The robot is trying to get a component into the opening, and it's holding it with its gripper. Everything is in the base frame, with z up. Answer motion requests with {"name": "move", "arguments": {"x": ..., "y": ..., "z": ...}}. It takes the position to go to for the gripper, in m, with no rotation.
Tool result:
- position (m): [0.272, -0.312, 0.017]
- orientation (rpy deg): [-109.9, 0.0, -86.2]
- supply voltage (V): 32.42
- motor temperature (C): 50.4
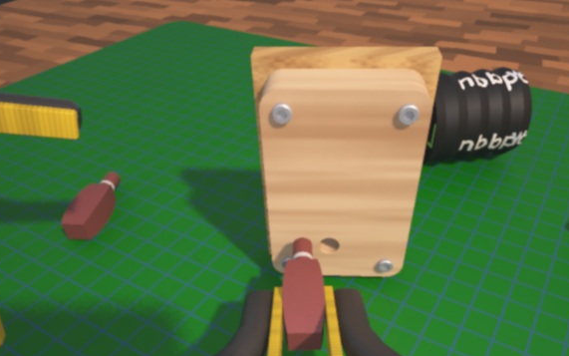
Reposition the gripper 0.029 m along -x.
{"name": "move", "arguments": {"x": 0.243, "y": -0.312, "z": 0.017}}
